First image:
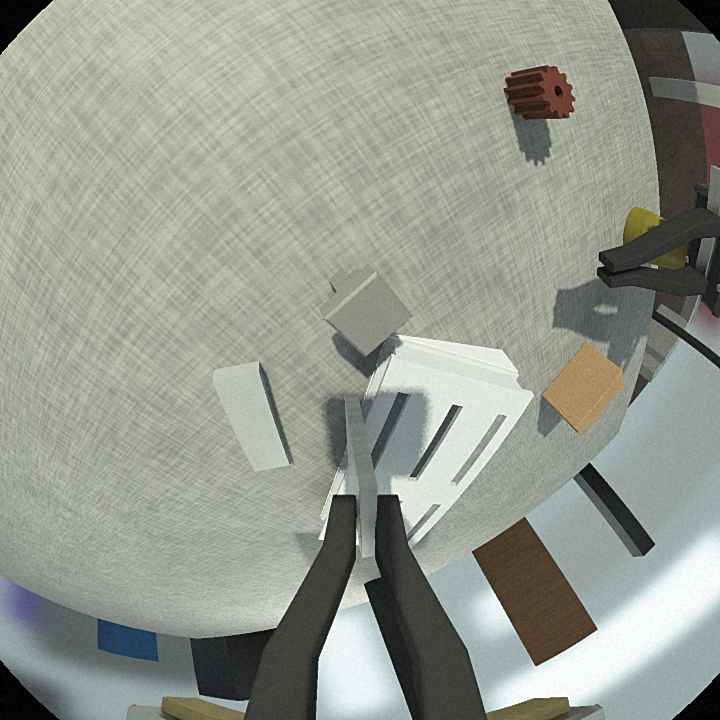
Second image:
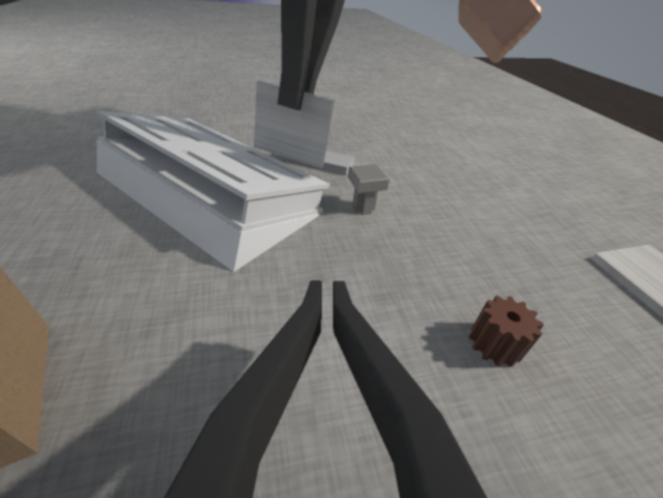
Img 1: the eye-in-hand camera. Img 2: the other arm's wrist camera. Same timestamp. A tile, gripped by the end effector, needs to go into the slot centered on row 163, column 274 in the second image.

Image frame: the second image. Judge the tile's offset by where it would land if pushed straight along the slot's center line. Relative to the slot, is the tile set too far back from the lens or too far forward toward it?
Too far back from the lens, 12.7 mm.
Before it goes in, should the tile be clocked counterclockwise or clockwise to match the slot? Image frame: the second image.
clockwise
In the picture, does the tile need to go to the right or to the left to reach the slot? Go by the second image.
It needs to go to the left.
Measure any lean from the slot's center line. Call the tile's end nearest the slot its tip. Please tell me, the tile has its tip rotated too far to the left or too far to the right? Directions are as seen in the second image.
Too far to the right.
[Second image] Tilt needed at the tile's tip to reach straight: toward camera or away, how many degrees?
Toward, 6.7°
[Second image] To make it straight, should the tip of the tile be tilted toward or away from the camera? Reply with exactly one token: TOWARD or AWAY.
TOWARD
